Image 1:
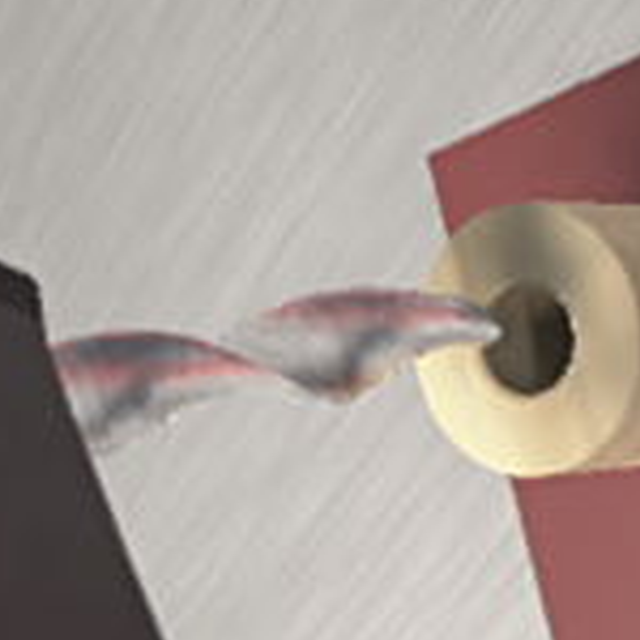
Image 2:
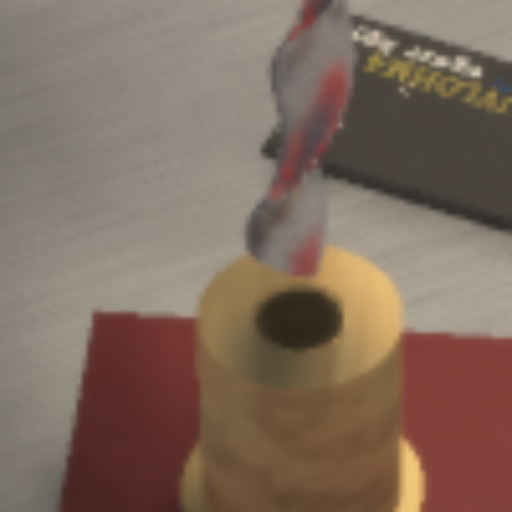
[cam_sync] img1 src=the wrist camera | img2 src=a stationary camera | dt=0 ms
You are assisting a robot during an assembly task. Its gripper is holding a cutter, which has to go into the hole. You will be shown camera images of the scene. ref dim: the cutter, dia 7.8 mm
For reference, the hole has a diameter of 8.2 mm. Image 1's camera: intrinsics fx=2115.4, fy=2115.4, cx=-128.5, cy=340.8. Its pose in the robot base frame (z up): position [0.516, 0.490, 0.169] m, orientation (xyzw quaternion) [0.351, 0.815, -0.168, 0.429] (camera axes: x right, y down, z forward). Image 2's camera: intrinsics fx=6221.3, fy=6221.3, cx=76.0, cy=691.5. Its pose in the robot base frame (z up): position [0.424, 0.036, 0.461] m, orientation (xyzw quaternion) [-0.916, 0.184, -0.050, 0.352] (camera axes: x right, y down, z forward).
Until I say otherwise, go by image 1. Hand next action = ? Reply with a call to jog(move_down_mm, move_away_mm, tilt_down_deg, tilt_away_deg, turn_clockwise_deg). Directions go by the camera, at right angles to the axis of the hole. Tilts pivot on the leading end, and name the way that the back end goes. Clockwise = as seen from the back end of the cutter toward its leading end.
jog(1.4, 1.2, -7, -6, 0)
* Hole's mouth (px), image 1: [521, 339]
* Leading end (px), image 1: [457, 322]
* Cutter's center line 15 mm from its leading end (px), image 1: [292, 355]
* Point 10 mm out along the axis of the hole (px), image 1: [429, 343]
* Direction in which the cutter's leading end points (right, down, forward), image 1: [0.86, -0.15, 0.49]
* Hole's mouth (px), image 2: [299, 315]
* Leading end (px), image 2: [281, 258]
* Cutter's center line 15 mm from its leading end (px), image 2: [301, 134]
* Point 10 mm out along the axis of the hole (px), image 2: [298, 240]
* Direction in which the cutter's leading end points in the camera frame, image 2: [-0.10, 0.72, 0.69]
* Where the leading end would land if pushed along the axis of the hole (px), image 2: [282, 322]
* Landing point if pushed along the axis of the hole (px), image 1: [535, 319]

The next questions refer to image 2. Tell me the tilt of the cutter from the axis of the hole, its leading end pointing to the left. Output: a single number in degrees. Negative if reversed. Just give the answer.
7.9

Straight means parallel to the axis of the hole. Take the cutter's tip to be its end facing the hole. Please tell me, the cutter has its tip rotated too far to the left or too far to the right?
Too far to the left.
